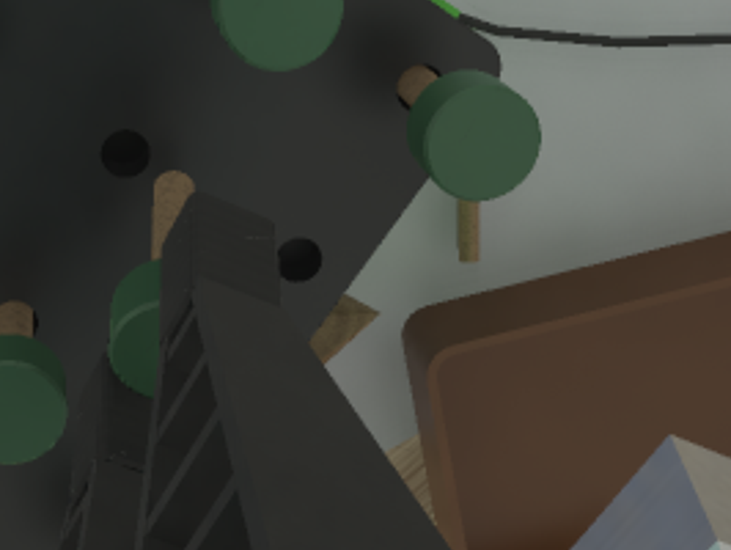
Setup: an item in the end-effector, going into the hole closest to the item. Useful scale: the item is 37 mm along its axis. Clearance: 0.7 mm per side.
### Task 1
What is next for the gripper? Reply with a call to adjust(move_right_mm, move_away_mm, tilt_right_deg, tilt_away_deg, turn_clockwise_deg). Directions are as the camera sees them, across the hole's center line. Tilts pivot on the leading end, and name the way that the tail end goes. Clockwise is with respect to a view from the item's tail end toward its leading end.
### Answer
adjust(-5.2, -4.1, 8, -11, 0)

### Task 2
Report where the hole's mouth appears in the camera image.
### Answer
(125, 154)

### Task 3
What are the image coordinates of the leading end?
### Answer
(173, 188)

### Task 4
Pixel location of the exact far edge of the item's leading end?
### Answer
(178, 205)

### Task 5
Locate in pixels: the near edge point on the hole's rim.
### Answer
(119, 130)

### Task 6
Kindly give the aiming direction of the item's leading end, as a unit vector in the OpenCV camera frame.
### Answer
[0.00, -0.56, 0.83]

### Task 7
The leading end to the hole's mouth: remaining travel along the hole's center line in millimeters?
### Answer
8 mm

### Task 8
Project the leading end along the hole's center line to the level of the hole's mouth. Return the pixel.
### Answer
(169, 172)
